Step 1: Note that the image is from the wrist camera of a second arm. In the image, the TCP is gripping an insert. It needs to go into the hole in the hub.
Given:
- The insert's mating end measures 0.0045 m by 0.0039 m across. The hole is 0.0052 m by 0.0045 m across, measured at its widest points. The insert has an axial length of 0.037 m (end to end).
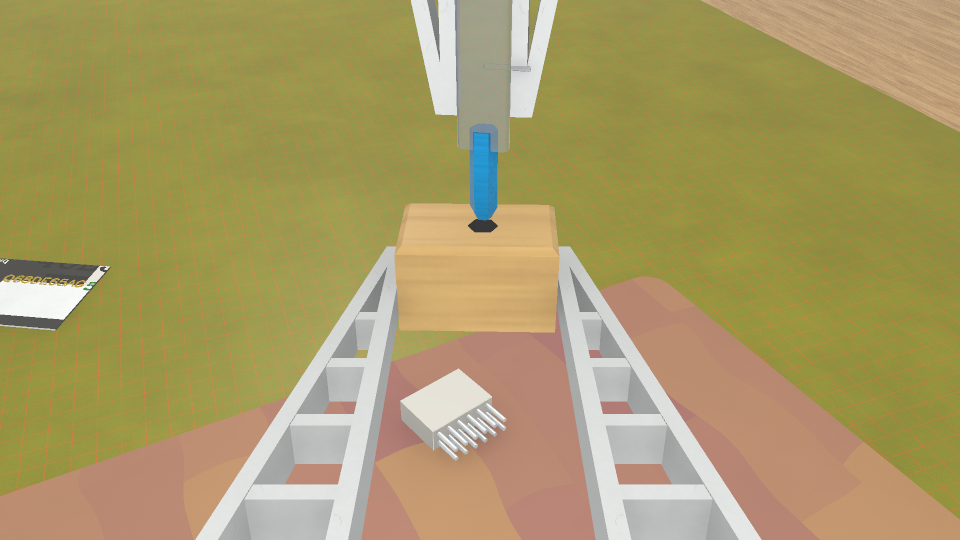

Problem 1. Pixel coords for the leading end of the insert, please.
[483, 216]
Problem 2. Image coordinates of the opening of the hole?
[482, 225]
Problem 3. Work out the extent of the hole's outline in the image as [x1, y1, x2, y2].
[468, 219, 497, 232]
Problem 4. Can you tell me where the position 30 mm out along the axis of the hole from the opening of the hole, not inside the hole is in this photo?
[482, 46]
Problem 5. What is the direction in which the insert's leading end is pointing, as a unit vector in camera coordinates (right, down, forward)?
[0.00, 0.84, 0.54]
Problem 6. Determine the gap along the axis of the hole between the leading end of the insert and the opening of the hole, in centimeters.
0.2
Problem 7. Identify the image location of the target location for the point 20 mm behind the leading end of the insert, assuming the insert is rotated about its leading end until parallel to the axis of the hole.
[483, 99]
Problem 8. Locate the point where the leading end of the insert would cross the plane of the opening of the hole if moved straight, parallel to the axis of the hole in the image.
[483, 230]
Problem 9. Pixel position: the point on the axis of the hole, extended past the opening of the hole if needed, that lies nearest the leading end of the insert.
[482, 212]
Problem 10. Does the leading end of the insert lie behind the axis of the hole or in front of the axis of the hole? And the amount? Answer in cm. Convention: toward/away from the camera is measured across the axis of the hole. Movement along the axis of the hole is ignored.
0.1 cm in front
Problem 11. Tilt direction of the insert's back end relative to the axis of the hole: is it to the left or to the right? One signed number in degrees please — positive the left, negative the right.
0
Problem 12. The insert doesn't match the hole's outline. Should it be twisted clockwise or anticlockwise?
anticlockwise
